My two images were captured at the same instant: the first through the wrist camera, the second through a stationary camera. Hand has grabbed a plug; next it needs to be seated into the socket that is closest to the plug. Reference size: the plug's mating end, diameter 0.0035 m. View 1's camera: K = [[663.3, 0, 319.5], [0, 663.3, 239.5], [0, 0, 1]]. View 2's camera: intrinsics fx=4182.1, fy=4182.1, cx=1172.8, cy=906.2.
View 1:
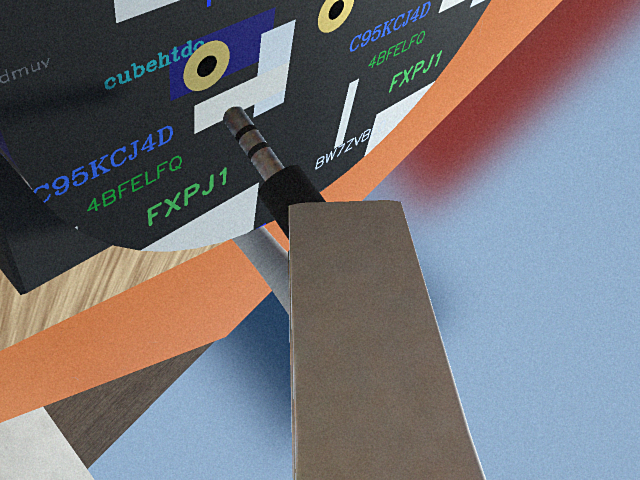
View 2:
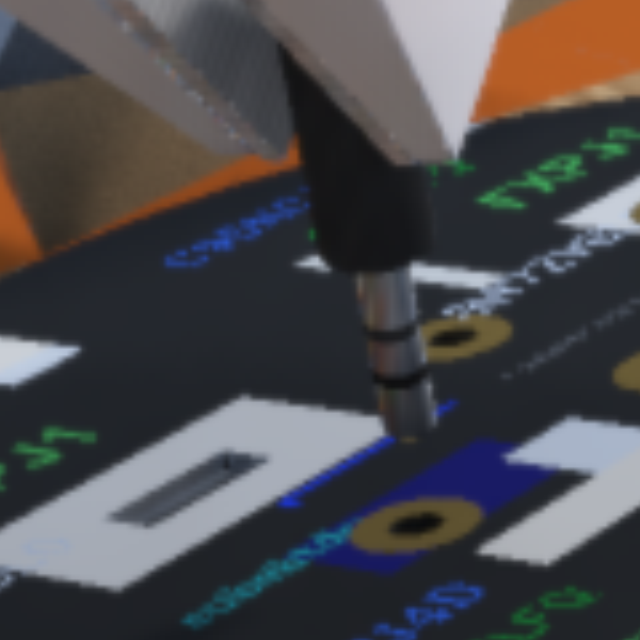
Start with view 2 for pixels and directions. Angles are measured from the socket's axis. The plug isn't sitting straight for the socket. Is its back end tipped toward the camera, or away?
Toward
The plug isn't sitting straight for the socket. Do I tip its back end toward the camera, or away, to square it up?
Away
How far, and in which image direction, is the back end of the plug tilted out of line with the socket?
1.6° to the right
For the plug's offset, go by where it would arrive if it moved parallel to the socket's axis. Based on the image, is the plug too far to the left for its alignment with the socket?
No
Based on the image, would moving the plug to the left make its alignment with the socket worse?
No
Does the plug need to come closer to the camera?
No.
